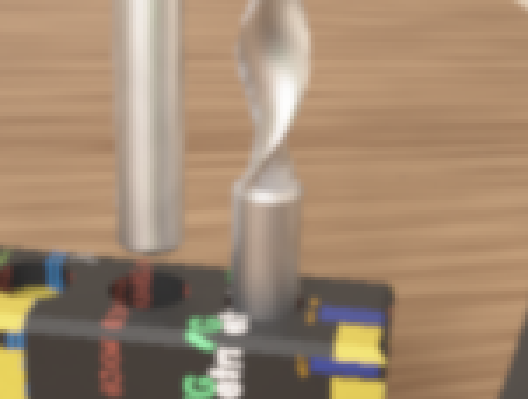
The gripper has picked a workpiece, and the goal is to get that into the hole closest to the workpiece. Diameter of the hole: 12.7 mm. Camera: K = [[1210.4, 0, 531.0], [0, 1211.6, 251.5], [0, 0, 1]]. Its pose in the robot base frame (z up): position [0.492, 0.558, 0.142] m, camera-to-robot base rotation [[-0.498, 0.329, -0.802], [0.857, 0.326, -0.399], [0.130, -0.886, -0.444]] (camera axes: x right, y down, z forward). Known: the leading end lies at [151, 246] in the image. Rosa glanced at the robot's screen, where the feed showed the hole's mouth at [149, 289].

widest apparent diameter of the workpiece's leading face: 54 px
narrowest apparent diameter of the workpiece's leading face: 17 px
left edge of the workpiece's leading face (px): [124, 246]
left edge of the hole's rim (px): [108, 290]
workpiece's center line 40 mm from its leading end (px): [147, 2]
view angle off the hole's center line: 61°
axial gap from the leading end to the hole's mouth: 4.8 mm
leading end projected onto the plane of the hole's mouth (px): [151, 271]
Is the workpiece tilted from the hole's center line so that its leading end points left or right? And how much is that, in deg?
0°
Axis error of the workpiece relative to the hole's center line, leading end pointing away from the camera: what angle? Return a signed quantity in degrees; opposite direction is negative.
-9
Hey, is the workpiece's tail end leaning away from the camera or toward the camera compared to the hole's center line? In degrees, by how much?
away, 9°
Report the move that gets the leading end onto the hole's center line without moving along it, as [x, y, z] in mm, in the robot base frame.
[4.6, 4.1, 0.0]
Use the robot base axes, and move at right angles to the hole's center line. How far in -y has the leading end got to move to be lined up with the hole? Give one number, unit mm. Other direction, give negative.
-4.1
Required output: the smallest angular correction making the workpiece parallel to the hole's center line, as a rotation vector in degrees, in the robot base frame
[-6, 6, 0]
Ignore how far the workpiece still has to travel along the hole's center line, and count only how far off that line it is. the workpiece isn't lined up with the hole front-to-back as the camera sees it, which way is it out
back, away from the camera
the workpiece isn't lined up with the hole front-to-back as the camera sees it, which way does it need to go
forward, toward the camera
